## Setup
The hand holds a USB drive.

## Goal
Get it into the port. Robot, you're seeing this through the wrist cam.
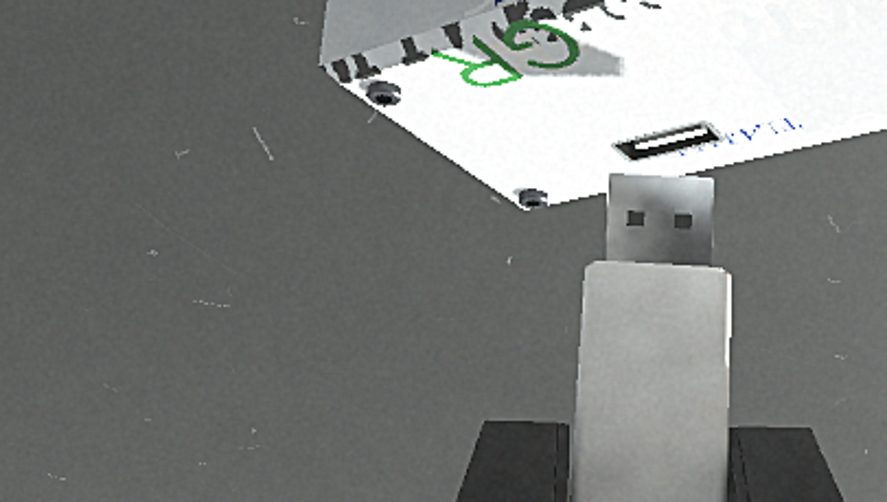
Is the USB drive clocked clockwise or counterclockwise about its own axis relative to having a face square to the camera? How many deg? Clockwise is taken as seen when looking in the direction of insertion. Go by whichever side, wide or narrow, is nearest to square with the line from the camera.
3° clockwise

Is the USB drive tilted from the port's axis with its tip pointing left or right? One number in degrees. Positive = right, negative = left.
+3

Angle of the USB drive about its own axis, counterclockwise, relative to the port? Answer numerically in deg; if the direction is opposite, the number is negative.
-30

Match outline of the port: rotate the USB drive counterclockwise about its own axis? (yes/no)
yes

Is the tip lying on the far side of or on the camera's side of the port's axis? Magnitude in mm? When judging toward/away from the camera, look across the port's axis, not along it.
10.0 mm to the camera's side

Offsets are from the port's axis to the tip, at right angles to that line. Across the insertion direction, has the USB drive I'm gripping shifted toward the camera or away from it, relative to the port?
It has shifted toward the camera.

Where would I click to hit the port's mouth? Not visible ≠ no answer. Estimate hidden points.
(667, 142)

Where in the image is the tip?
(660, 182)

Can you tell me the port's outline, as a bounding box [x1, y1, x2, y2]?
[613, 122, 721, 160]

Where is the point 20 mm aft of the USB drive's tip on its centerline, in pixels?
(653, 348)

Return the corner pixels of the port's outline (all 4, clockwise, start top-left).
(613, 144), (704, 122), (721, 139), (632, 160)

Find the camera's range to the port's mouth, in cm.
15.2 cm

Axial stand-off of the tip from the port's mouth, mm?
10.4 mm

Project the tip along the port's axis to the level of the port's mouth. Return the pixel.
(659, 103)
